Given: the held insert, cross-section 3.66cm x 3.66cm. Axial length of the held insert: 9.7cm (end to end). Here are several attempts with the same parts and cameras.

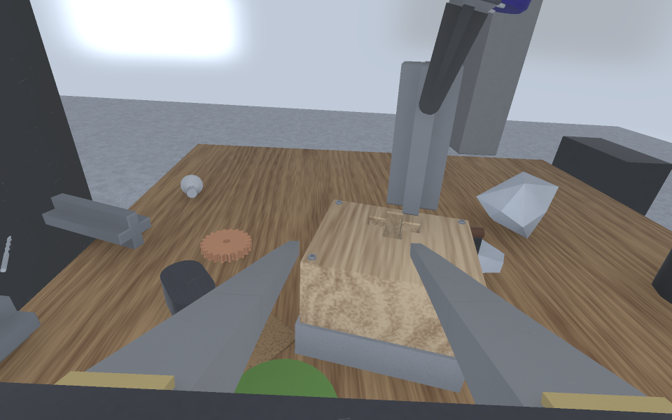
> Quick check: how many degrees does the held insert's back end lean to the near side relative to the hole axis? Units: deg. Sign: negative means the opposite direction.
0
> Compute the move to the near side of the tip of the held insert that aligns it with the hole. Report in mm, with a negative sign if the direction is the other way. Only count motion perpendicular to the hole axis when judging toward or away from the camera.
14.2
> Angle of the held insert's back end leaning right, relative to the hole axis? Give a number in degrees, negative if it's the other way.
-2
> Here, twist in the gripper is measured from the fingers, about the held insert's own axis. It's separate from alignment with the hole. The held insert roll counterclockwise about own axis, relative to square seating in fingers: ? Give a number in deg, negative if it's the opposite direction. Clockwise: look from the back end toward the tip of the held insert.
0
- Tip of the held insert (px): [411, 204]
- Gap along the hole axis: 11.5 mm

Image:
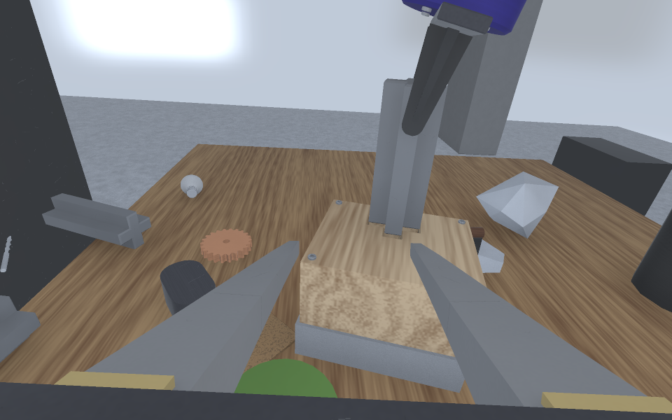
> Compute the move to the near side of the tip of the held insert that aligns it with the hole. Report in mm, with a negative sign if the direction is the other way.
0.1
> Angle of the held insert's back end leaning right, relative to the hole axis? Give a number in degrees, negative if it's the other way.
-1
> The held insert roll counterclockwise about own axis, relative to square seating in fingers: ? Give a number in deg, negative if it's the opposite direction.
0
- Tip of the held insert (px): [394, 222]
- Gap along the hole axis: 1.3 mm

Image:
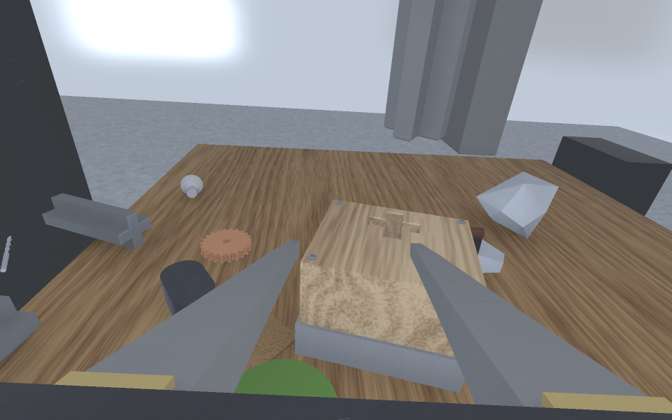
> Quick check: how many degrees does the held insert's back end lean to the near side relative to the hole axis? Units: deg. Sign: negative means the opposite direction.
6
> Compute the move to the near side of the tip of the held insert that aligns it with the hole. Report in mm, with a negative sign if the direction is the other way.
-3.0
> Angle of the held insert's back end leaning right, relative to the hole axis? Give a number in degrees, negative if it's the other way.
0
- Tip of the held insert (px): [413, 132]
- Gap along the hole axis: 69.3 mm

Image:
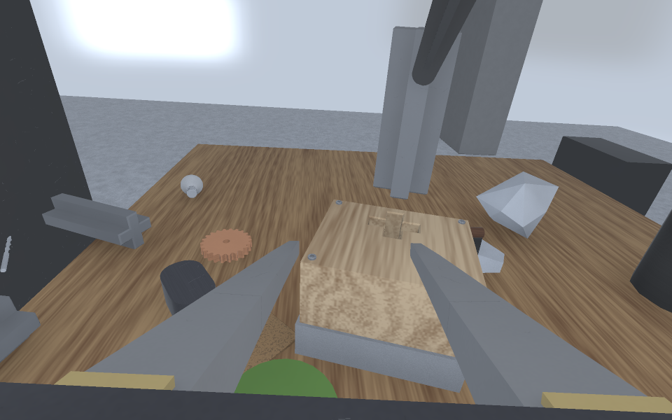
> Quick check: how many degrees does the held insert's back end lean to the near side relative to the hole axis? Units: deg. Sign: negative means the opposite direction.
0
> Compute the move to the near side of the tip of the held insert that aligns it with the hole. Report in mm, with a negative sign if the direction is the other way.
0.0
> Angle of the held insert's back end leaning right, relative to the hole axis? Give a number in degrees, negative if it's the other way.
0
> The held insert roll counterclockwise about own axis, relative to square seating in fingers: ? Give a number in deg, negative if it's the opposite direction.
0
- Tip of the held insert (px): [399, 188]
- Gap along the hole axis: 29.0 mm

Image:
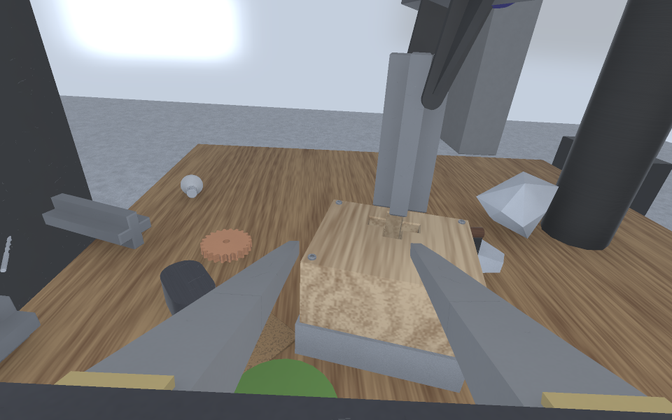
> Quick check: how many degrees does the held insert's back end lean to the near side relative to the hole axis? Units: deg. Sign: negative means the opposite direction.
-5
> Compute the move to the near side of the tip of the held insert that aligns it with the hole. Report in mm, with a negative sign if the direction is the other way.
-2.8
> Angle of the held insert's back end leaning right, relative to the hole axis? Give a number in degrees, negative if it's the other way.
-1
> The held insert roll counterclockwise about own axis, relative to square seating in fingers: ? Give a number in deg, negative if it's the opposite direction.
-23
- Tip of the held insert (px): [399, 206]
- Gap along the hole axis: 16.1 mm

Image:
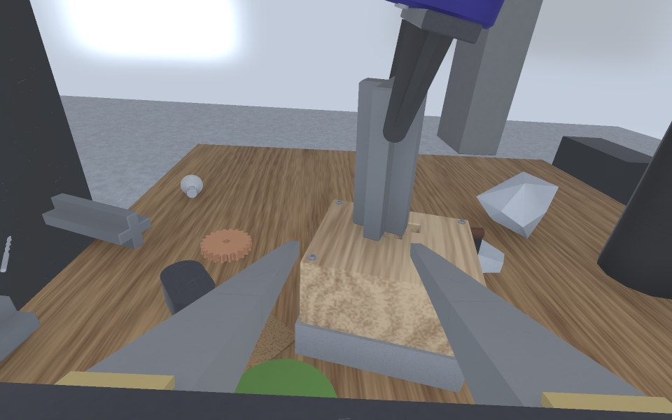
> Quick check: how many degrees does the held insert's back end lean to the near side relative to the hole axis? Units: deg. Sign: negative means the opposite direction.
5
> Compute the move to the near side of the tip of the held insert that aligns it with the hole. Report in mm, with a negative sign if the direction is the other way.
-10.1
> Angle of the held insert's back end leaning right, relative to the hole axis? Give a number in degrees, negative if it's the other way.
-2
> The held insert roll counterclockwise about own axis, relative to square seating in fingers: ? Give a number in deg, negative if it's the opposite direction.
-19
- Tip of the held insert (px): [379, 226]
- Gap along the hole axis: 2.2 mm

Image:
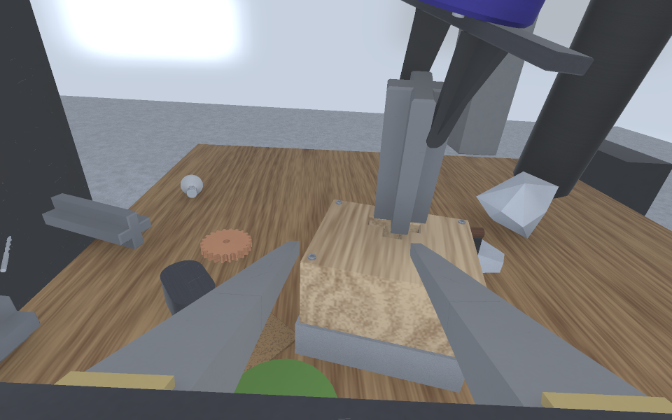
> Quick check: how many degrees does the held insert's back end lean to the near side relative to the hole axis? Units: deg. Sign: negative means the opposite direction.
17
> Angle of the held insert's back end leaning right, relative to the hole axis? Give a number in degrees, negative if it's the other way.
0
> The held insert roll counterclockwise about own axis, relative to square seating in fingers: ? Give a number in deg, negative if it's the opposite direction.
-28
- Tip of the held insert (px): [399, 216]
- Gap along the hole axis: 7.1 mm
